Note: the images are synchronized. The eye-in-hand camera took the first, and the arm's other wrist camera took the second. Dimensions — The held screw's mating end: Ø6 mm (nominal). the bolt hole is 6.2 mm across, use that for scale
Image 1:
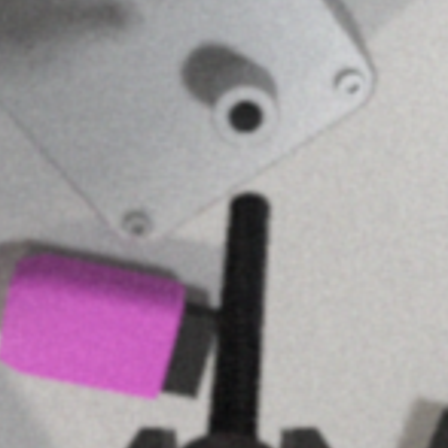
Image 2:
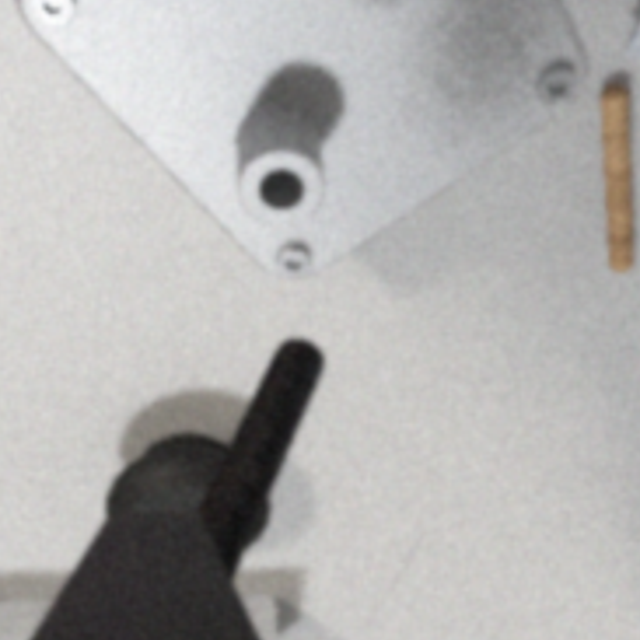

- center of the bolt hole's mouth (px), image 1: (245, 117)
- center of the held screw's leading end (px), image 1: (249, 205)
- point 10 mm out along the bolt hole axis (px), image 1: (246, 140)
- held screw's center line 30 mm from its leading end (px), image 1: (235, 389)
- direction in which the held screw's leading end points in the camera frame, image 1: [0.07, -0.67, 0.74]
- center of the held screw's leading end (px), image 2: (301, 357)
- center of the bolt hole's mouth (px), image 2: (281, 189)
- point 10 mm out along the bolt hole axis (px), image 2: (285, 233)
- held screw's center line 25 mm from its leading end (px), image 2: (232, 506)
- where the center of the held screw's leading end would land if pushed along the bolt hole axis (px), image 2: (286, 189)
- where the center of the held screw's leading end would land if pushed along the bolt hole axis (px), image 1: (245, 113)
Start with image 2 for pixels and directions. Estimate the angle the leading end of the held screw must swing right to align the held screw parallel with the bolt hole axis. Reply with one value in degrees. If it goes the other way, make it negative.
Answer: -18.3
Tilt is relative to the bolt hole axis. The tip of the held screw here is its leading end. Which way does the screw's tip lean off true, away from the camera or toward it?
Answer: Away
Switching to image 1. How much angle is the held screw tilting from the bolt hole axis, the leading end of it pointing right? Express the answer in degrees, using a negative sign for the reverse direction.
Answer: 4.9
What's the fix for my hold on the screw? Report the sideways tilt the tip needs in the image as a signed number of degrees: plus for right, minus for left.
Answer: -4.9°
